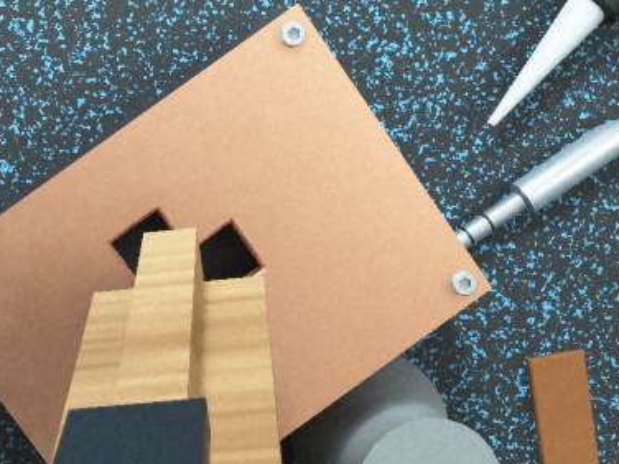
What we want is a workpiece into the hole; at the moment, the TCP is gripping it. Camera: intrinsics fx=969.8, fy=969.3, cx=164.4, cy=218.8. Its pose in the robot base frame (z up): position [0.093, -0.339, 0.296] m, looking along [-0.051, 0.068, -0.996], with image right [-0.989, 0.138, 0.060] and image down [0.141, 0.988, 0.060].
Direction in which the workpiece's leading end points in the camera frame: [0.05, -0.39, 0.92]
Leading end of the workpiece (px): (181, 304)
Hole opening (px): (181, 292)
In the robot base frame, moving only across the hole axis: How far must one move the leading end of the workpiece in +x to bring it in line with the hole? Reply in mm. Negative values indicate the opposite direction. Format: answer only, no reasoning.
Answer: -1.6
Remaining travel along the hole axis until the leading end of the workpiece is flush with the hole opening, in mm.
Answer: Can't tell exactly when looking along the axis: roughly 2 to 27 mm. A side view would settle it.
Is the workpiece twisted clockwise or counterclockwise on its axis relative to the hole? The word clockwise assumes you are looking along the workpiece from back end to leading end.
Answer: Clockwise
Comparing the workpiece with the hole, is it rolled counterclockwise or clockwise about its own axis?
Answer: Clockwise
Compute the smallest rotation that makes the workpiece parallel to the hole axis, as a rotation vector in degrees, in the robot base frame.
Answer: [19, -9, 0]
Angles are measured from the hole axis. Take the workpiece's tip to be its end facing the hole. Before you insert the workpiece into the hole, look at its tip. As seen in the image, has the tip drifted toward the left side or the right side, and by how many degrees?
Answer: The right side, 6 degrees
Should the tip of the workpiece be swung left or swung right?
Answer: It should be swung left.
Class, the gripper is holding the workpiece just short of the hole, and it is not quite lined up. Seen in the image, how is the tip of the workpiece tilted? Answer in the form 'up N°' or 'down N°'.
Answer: up 20°
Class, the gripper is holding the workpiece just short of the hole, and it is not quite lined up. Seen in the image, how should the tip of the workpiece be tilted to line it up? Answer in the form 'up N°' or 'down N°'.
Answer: down 20°
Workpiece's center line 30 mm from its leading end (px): (176, 378)
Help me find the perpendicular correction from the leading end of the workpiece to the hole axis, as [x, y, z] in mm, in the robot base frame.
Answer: [-1.6, 0.8, 0.0]
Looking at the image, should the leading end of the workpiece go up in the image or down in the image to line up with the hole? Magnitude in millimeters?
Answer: Down, 0.6 mm
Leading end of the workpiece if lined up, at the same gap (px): (189, 307)
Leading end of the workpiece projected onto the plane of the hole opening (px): (174, 290)
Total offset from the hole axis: 1.8 mm
